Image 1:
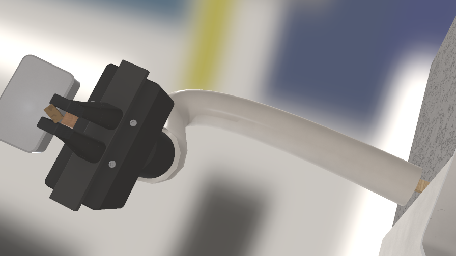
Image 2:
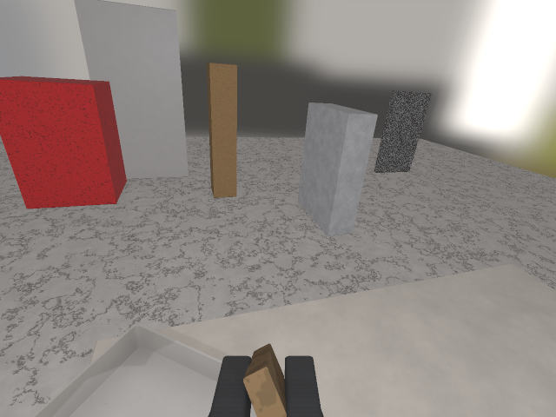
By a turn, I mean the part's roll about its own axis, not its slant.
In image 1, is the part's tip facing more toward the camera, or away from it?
toward
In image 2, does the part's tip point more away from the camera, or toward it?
away
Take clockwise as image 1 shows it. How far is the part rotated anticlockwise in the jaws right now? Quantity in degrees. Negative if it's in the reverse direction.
-25
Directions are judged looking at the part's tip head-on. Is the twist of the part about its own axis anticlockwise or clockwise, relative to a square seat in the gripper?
clockwise
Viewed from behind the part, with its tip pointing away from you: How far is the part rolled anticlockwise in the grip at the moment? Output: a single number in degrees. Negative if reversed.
25
